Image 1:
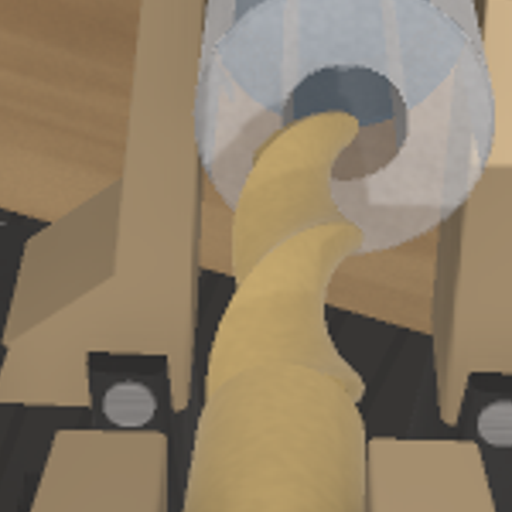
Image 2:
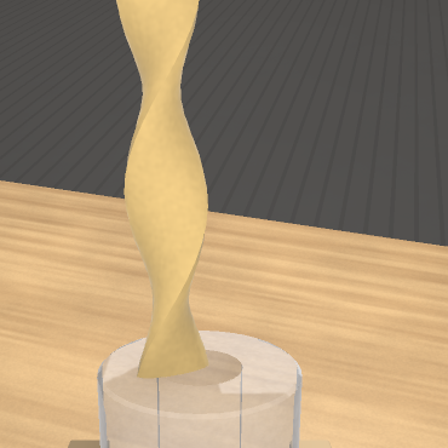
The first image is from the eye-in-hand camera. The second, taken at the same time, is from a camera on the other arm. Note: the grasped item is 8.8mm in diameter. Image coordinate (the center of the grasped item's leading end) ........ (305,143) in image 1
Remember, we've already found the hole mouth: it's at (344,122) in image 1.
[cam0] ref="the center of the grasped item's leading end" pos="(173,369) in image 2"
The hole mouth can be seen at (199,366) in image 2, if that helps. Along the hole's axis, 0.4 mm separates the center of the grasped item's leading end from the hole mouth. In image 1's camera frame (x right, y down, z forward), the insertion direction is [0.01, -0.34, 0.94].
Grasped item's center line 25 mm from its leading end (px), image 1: (295,272)
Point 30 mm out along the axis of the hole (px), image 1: (354,332)
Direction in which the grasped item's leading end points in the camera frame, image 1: [0.04, -0.22, 0.97]
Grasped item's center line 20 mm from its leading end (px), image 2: (165,187)
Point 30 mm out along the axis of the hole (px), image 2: (199,92)
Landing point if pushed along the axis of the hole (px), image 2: (173,372)
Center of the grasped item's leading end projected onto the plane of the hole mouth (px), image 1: (305,141)

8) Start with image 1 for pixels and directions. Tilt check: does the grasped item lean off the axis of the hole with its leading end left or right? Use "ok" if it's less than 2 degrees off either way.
ok

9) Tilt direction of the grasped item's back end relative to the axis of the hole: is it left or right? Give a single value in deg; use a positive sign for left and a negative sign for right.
1.5

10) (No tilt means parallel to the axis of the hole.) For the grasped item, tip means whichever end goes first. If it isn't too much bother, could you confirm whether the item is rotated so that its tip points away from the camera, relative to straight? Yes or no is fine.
Yes

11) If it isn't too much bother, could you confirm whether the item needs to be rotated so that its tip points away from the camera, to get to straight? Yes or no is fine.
No

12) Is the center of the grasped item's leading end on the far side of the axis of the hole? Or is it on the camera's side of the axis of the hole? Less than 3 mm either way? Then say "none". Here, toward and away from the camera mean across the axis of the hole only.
none
